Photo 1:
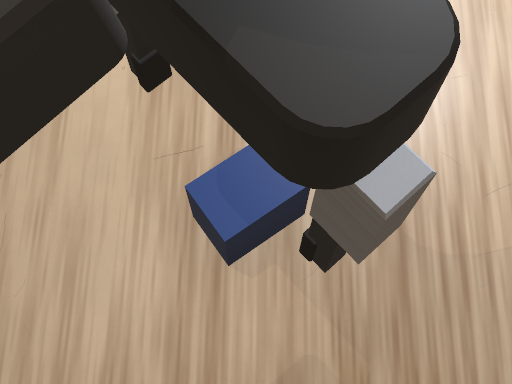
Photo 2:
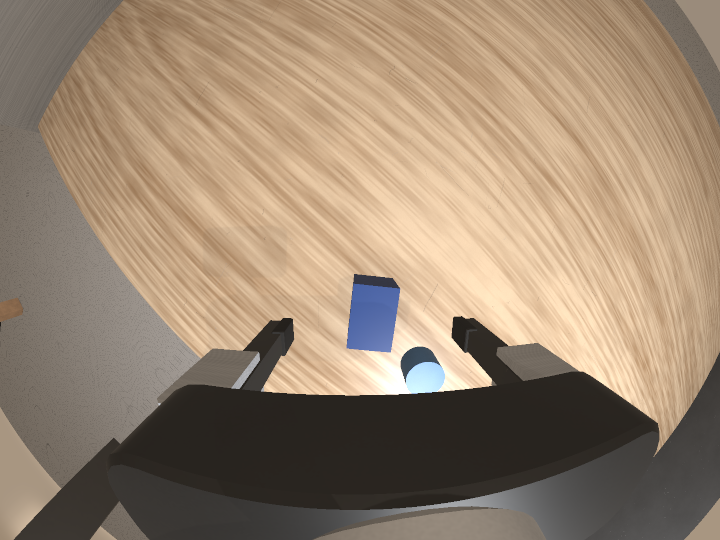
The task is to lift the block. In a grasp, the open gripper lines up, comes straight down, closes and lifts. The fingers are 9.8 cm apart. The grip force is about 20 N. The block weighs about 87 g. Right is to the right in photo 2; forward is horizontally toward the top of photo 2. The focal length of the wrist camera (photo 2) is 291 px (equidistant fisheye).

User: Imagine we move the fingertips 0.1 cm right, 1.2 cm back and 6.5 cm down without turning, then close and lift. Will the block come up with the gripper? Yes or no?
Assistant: Yes

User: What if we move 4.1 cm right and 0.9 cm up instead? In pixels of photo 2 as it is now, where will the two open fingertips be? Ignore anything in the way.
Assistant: (361, 334) and (515, 327)

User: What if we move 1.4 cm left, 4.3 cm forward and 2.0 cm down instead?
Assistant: (276, 256) and (425, 255)

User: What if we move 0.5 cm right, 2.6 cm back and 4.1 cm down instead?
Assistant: (313, 342) and (439, 340)

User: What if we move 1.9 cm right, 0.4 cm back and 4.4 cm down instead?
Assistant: (330, 315) and (456, 313)

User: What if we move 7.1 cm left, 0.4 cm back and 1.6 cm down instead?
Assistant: (205, 322) and (339, 326)

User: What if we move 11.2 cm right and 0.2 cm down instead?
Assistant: (471, 325) and (581, 316)

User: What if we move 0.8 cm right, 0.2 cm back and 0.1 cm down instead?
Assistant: (306, 332) and (462, 329)

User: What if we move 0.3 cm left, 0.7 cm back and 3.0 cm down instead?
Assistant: (298, 324) and (434, 323)
